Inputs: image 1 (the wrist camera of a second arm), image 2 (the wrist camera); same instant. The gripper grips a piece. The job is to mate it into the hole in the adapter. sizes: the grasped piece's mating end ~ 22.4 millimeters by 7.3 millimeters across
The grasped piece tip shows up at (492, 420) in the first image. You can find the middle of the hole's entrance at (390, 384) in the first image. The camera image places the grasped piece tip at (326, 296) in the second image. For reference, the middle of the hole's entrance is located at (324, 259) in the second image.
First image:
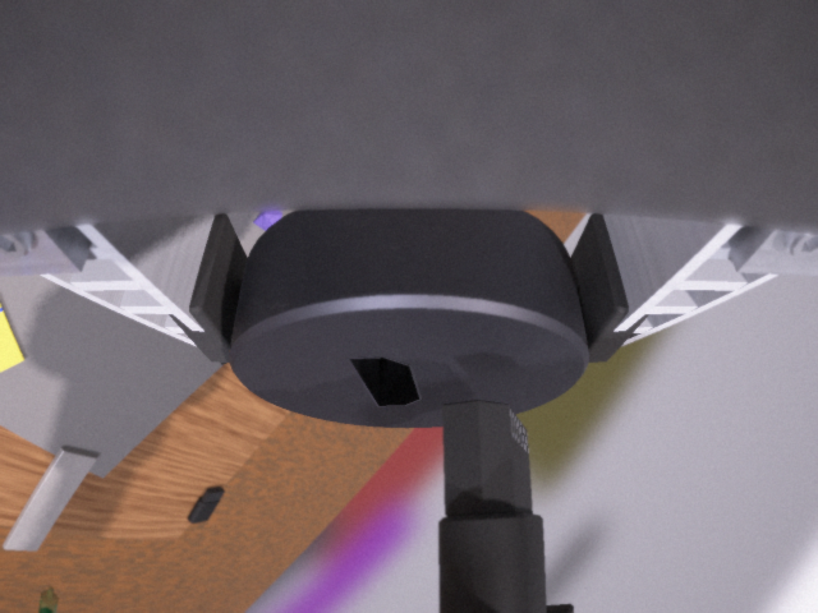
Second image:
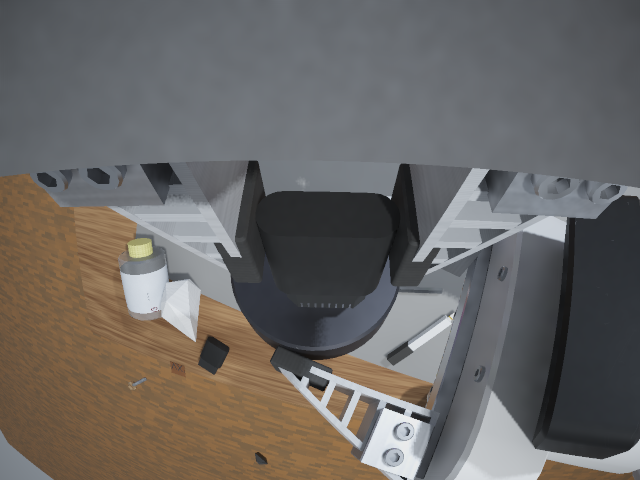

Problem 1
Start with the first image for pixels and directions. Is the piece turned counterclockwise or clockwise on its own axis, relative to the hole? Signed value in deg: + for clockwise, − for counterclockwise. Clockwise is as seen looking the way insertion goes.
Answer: -16

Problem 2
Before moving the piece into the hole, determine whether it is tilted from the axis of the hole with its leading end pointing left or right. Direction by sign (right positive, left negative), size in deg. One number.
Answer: 0

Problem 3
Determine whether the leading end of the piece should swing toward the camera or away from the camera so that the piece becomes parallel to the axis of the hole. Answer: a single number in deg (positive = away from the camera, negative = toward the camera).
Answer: 0

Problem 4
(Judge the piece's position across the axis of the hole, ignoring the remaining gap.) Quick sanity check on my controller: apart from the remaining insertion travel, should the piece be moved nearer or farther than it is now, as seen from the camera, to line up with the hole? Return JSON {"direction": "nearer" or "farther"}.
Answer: {"direction": "farther"}
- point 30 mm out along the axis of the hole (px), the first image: (388, 583)
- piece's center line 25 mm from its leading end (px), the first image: (500, 603)
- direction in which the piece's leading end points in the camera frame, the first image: [0.00, -0.88, 0.47]
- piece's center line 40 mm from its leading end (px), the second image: (327, 222)
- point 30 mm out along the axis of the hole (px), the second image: (325, 206)
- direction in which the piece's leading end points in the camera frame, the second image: [0.01, 0.49, 0.87]
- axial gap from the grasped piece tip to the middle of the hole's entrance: 7.6 mm
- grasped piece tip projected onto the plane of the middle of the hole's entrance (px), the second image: (325, 304)
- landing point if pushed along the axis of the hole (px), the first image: (489, 369)

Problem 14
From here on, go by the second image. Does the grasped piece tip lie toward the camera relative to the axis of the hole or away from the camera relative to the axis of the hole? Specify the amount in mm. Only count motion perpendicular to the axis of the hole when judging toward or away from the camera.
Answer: toward, 15.7 mm

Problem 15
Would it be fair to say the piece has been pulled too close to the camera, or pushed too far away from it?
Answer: pulled
